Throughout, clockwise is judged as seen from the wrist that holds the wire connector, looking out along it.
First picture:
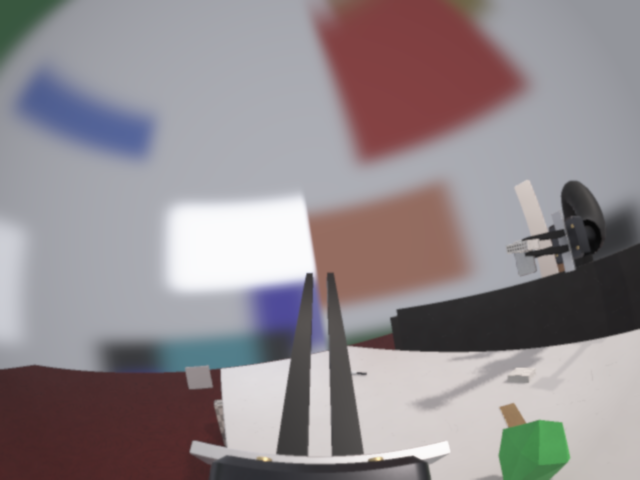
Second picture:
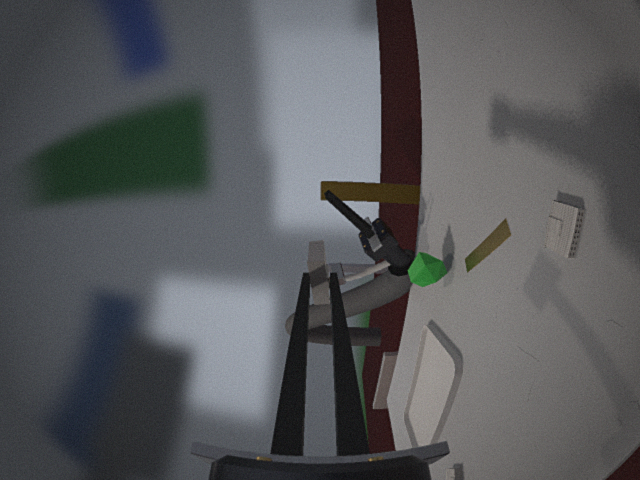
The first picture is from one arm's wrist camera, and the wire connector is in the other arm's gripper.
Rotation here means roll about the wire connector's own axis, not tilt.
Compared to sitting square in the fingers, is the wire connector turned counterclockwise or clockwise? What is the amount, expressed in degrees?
Counterclockwise, 6.5°
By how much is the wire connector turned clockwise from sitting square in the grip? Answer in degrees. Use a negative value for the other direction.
-6.5
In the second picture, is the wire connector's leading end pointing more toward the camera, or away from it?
Away
